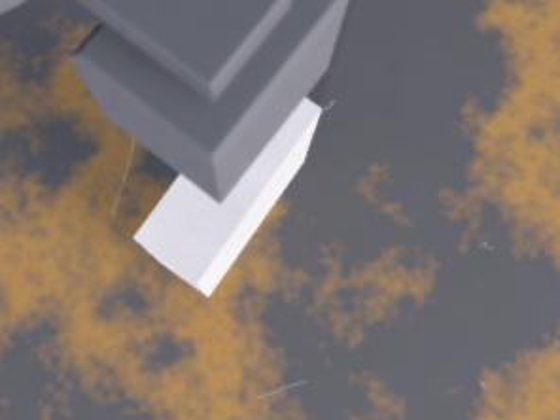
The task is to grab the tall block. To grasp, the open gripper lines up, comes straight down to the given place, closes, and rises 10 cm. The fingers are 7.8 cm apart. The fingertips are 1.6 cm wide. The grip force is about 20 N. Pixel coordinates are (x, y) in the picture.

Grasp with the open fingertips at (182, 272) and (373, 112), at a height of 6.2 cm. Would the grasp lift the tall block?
No
